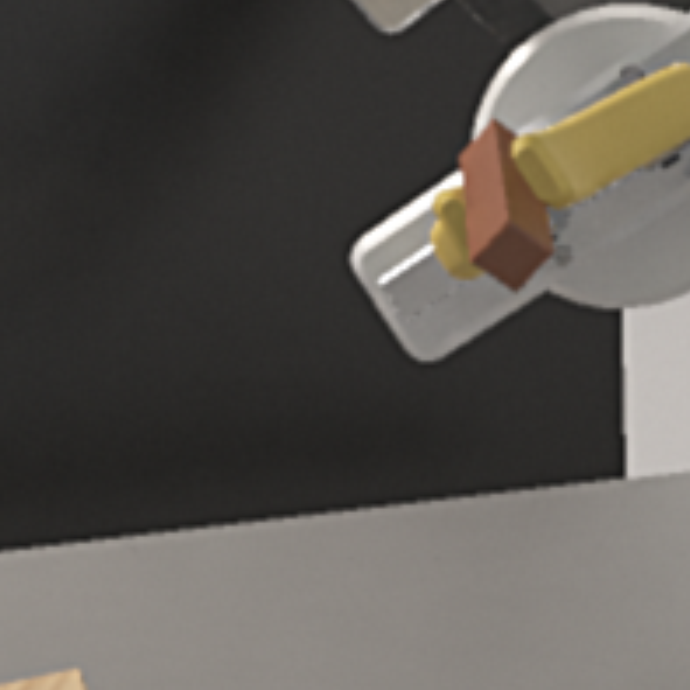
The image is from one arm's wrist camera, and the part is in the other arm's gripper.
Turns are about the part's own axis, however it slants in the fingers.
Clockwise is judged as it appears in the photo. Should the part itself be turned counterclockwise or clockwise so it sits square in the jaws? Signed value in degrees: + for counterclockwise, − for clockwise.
-15
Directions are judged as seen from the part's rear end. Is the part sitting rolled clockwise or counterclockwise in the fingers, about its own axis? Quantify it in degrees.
15 deg clockwise
